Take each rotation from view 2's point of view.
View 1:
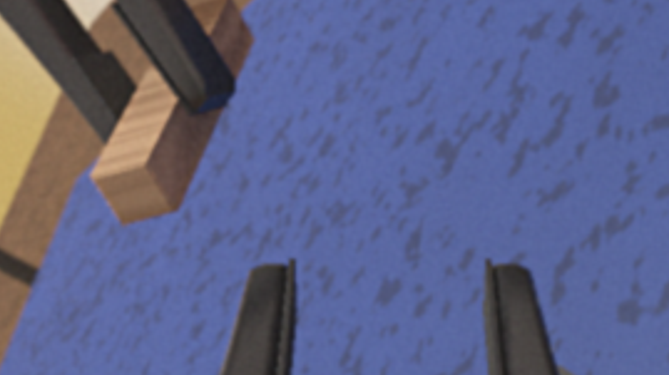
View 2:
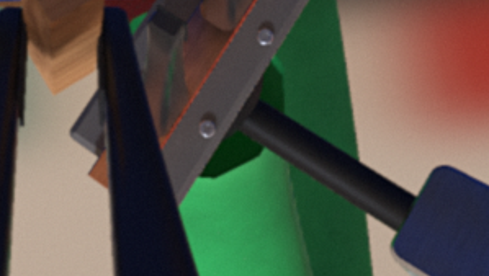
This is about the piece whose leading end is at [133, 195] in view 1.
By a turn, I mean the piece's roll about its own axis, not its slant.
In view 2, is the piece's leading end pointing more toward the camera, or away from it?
away
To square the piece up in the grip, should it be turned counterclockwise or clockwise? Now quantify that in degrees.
clockwise, 31°
